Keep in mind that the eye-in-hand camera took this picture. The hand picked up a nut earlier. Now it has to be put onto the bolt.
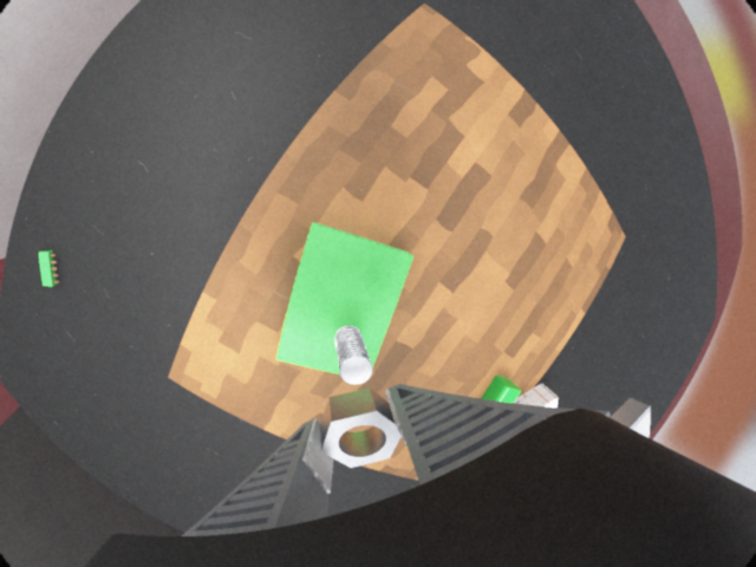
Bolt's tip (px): (356, 371)
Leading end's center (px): (357, 416)
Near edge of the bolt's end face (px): (353, 358)
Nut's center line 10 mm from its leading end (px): (361, 434)
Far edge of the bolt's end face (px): (358, 383)
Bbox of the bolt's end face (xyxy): [340, 357, 371, 384]
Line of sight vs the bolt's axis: 33°
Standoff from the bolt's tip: 28.5 mm
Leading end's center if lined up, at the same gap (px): (366, 410)
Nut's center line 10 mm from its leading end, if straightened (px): (361, 434)
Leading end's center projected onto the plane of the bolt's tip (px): (348, 376)

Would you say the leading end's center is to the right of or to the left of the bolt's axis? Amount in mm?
3.8 mm left

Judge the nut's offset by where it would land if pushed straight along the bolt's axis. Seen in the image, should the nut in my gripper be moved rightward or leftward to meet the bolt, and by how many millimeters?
Rightward, 3.8 mm

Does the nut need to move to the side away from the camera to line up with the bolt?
No

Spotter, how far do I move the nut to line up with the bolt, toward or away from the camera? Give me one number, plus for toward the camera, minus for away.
+2.1 mm
